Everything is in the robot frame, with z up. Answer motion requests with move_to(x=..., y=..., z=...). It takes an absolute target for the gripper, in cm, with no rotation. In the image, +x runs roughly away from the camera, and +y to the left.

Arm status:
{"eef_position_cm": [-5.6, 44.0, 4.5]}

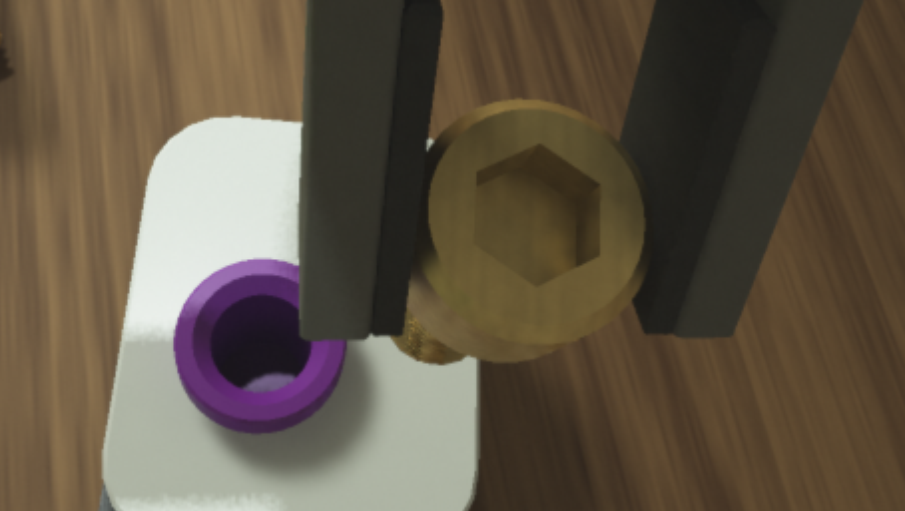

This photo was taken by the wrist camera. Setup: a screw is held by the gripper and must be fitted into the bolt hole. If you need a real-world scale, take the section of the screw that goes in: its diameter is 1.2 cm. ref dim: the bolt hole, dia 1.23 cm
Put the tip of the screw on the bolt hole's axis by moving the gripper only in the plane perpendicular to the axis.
move_to(x=-5.6, y=45.9, z=4.5)
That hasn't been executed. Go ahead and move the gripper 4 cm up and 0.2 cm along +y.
move_to(x=-5.6, y=44.2, z=8.5)
